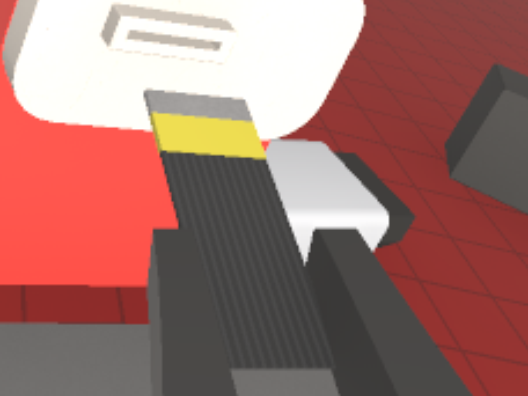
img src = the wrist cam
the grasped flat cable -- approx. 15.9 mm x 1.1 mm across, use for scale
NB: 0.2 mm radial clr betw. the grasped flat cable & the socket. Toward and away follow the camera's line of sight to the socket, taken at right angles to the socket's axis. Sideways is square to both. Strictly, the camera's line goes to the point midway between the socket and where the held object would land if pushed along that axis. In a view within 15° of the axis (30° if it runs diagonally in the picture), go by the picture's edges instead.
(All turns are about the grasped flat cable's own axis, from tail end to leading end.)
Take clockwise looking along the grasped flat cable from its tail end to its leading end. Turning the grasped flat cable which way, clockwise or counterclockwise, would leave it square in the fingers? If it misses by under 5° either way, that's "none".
Counterclockwise

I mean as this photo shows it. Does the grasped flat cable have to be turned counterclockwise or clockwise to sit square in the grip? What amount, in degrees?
Counterclockwise, 17°

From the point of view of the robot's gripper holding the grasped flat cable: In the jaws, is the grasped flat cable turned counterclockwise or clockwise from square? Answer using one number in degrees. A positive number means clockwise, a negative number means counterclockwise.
17

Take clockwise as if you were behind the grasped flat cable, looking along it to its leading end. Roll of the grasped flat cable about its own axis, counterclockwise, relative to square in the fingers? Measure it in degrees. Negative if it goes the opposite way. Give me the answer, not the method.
-17
